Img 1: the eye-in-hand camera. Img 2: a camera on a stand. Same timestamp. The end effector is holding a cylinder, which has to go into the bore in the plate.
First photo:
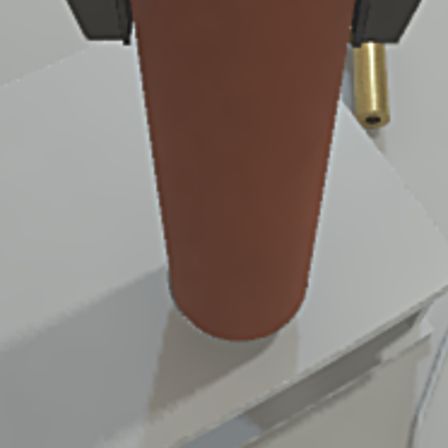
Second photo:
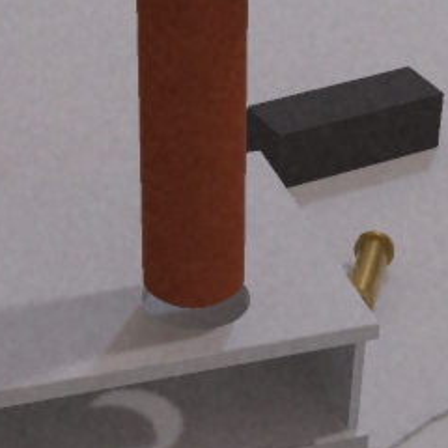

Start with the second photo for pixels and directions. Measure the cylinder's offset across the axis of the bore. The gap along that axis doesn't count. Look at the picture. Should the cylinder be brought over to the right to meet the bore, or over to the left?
right
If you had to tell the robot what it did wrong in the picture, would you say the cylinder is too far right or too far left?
I'd say it's too far left.
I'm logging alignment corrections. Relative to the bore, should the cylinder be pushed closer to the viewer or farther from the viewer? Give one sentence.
It should be pushed farther from the viewer.
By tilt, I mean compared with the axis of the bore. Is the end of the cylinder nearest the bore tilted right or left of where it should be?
right
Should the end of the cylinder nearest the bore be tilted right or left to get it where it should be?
left
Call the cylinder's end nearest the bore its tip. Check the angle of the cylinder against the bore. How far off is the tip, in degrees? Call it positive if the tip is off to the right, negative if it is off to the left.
+2°
